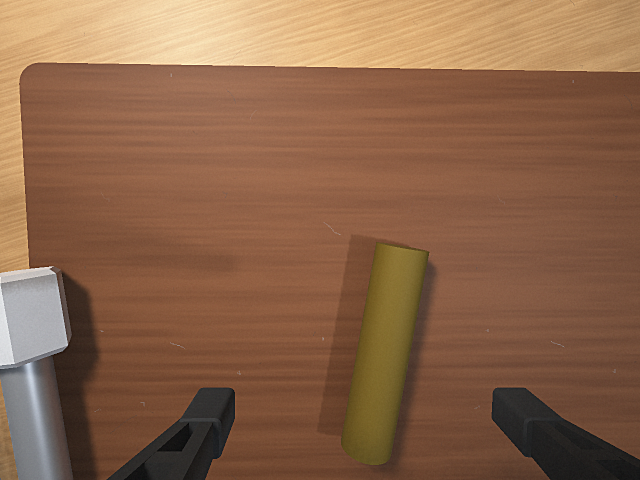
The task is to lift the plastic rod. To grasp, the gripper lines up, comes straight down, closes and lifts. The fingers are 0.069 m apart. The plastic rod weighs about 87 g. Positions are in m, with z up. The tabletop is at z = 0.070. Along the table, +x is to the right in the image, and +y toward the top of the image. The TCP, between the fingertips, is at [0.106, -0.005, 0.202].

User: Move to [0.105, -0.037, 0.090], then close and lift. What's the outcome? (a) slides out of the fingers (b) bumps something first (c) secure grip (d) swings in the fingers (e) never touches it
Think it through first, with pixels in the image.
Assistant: Open fingertips: [274, 353] and [391, 354]
Their height above the table: 0.020 m
Way in: a finger hits the plastic rod at [396, 355].
Answer: b

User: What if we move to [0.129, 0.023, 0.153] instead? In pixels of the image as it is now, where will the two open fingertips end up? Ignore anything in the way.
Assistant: [316, 269] and [486, 270]

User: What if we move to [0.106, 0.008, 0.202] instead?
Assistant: [234, 354] and [493, 354]

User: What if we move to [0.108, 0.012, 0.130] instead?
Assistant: [271, 284] and [418, 285]

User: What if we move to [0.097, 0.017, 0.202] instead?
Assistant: [196, 324] and [458, 325]
